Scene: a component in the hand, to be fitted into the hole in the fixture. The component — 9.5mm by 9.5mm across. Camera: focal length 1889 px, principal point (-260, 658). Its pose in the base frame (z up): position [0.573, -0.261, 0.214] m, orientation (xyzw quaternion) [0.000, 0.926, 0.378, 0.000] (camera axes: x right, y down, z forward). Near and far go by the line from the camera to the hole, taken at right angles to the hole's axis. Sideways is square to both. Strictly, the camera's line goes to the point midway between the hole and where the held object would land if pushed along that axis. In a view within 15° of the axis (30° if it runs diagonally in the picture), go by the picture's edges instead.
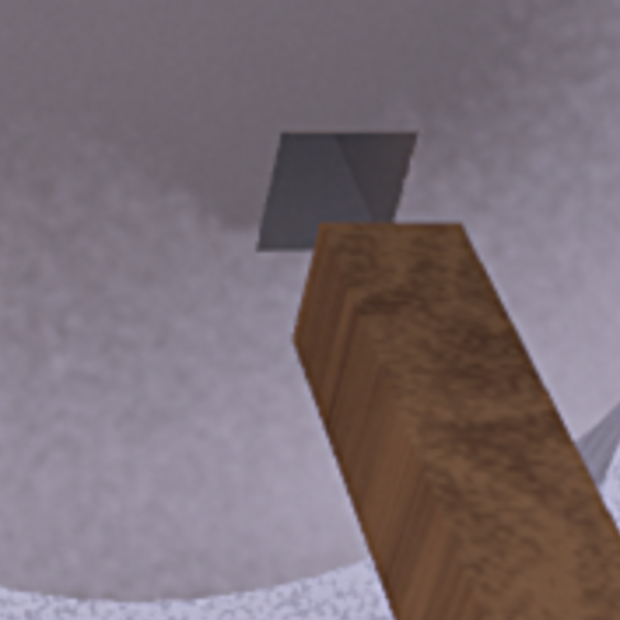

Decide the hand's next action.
It's lined up and straight, so slide it straight in.
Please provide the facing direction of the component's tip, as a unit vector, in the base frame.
[0.00, 0.00, -1.00]
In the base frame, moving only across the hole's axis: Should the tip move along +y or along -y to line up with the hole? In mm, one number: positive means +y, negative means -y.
0
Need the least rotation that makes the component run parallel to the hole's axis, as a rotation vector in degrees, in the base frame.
[0, 0, 0]
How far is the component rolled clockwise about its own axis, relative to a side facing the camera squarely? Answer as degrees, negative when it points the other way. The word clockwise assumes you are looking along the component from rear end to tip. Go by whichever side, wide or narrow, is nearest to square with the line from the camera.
31.2
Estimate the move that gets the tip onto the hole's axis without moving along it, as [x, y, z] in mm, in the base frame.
[0.1, 0.0, 0.0]
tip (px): (374, 282)
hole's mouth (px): (335, 194)
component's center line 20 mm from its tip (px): (452, 463)
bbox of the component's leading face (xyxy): [291, 221, 461, 339]
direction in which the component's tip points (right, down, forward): [0.00, -0.70, 0.71]
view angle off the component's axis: 37.4°
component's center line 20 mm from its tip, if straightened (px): (452, 463)
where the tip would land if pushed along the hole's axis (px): (336, 194)
